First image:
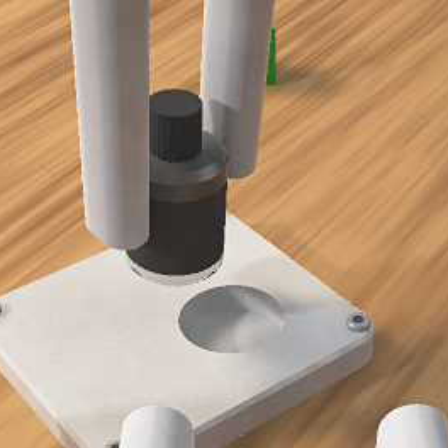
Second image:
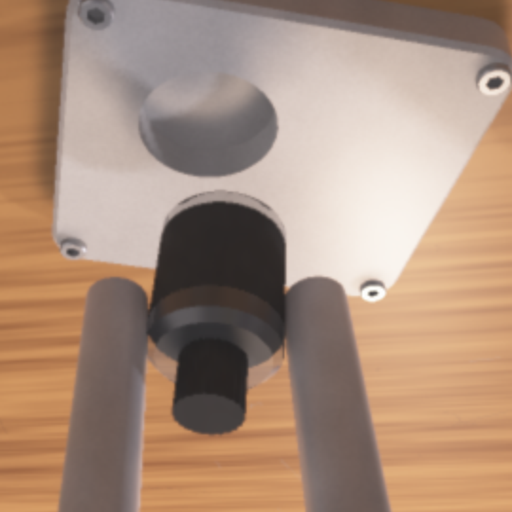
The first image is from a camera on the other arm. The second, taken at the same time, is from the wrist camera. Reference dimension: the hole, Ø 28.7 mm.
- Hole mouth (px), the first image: [231, 317]
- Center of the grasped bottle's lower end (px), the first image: [174, 260]
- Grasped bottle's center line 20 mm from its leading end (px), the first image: [174, 196]
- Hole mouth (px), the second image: [208, 127]
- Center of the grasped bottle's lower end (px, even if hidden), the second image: [224, 230]
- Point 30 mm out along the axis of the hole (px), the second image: [203, 239]
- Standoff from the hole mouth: 13.4 mm
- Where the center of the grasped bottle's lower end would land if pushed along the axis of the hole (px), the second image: [225, 184]
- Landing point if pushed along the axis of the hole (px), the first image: [178, 299]

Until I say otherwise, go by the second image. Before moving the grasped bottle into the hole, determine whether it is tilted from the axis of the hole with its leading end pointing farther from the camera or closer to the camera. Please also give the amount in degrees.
4 degrees farther

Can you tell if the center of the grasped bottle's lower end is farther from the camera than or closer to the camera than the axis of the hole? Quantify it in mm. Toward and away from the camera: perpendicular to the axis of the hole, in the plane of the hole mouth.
16.4 mm farther

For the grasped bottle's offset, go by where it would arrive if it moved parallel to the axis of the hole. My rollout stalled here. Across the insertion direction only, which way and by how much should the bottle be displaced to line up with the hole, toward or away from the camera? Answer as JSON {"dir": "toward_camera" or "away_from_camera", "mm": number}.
{"dir": "toward_camera", "mm": 16.4}

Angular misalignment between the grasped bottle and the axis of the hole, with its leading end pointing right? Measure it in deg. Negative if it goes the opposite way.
3

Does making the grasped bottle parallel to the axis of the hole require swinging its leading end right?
No

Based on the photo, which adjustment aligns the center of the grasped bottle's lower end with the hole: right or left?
Left

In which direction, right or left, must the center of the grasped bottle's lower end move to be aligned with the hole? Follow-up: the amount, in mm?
3.9 mm left

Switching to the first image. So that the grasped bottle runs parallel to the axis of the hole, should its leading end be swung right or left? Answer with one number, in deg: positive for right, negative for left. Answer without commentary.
5

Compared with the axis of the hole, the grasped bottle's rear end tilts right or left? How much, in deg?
5 degrees right
